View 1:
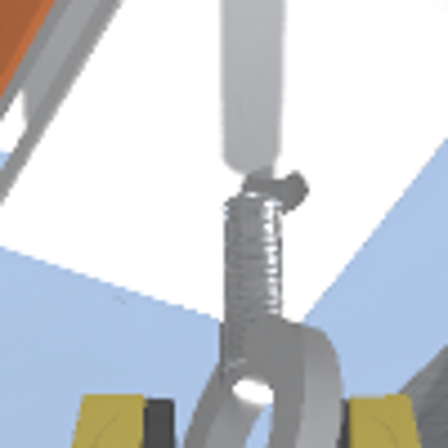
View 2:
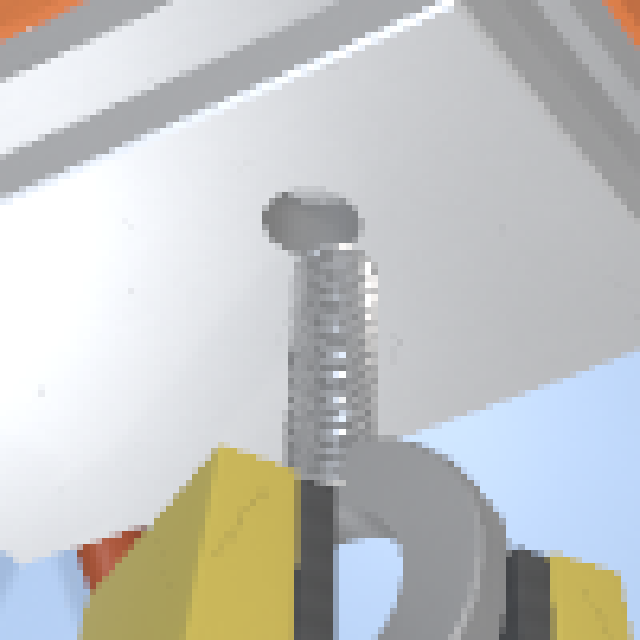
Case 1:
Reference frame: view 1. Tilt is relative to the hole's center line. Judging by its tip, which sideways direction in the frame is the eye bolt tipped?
Right

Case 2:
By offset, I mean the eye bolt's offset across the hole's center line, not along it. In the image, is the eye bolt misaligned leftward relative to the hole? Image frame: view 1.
Yes

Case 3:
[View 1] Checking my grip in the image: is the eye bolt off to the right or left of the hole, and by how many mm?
Left, 2 mm
